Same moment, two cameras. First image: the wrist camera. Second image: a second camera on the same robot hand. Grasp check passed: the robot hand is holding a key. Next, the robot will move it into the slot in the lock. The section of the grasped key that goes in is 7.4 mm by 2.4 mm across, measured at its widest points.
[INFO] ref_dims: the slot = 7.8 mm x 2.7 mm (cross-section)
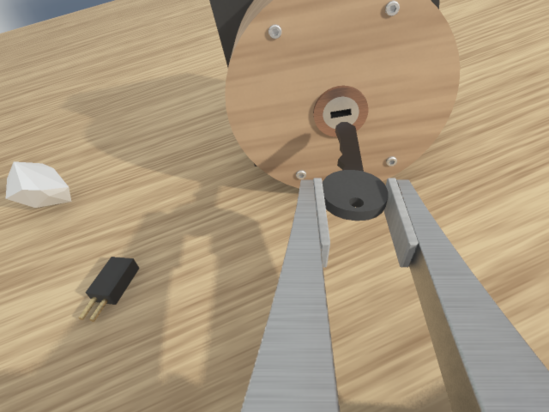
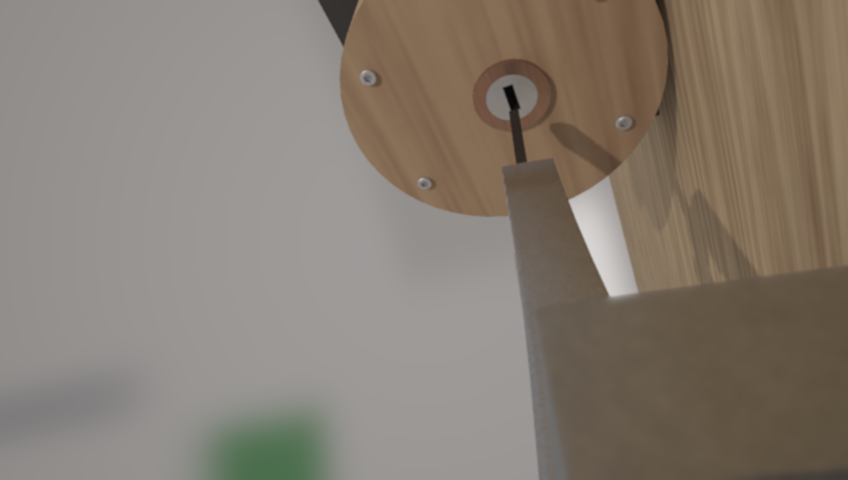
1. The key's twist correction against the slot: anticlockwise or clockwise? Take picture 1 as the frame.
The twist correction is anticlockwise.

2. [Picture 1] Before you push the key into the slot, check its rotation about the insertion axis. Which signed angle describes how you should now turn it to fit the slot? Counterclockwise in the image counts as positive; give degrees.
+10.9°

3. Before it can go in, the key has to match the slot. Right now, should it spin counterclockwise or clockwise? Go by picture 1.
counterclockwise

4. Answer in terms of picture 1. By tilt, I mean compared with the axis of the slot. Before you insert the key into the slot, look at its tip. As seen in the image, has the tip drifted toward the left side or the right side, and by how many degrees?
The right side, 3.1 degrees
